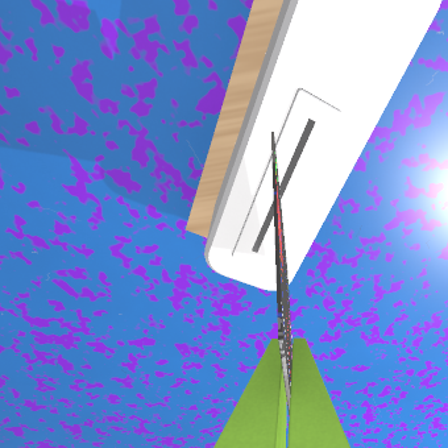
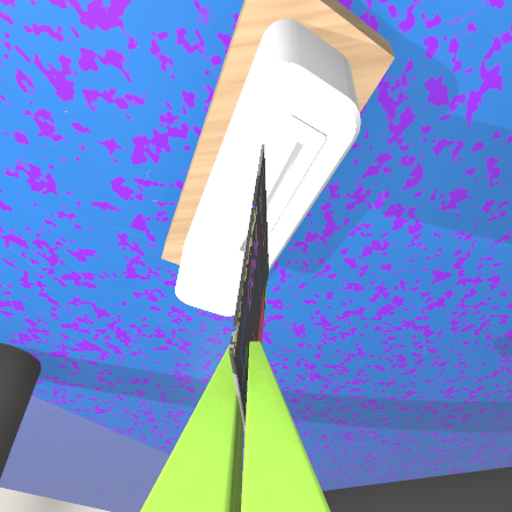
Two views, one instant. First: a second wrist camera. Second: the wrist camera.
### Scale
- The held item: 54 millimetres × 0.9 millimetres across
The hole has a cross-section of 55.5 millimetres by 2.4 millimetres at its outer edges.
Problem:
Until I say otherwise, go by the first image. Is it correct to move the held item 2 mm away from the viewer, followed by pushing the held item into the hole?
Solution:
No. That move goes the wrong way. Tilt the held item's tail end 3 degrees to the left and 2 degrees toward the viewer, pivoting on its tip. Twist it 27 degrees clockwise, as seen from its tail end. Move the held item 2 mm toward the viewer. Then guide it straight in.
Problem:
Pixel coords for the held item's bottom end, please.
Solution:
(280, 211)
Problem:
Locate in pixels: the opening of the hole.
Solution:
(280, 193)
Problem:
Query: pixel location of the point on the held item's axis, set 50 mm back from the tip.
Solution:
(285, 310)
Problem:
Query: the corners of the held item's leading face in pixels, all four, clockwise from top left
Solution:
(271, 136), (274, 136), (287, 269), (285, 269)
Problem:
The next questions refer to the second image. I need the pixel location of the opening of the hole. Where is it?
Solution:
(267, 204)
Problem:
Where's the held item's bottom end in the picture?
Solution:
(265, 215)
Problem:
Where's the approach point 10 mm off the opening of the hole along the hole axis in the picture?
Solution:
(266, 220)
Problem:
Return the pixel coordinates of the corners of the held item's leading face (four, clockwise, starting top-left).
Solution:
(261, 148), (264, 148), (268, 266), (266, 266)
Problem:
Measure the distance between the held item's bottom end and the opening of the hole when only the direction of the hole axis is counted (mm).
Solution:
10 mm
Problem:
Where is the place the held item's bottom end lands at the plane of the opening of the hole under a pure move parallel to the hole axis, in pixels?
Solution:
(266, 200)
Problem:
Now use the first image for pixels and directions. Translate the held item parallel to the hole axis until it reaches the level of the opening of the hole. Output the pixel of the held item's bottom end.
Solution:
(281, 197)
